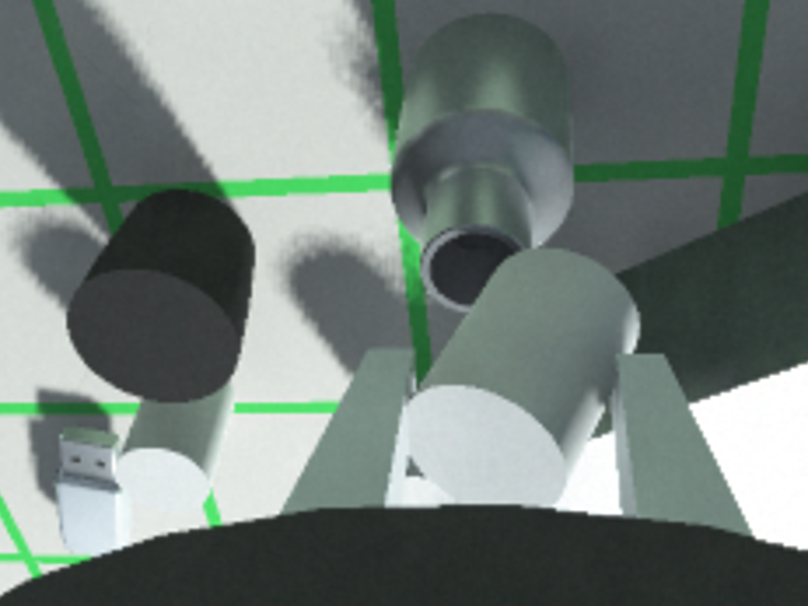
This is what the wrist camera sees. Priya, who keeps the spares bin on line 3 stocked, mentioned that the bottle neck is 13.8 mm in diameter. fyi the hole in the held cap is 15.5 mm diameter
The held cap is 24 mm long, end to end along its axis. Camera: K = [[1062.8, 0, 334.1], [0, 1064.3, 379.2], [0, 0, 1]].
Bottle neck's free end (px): (474, 271)
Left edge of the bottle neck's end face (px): (419, 270)
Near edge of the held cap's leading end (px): (565, 248)
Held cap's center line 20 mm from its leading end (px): (497, 425)
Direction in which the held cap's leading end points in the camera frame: [0.47, -0.63, 0.61]
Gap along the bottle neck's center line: 7.5 mm
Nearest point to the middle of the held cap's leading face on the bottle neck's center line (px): (472, 309)
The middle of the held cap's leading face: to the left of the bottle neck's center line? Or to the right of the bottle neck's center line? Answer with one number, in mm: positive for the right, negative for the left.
10.4
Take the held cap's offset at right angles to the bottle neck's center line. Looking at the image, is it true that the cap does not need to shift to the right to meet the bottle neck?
Yes
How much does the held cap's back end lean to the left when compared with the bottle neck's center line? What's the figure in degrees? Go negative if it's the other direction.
20
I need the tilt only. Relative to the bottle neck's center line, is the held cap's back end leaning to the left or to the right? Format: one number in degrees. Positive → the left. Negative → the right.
20
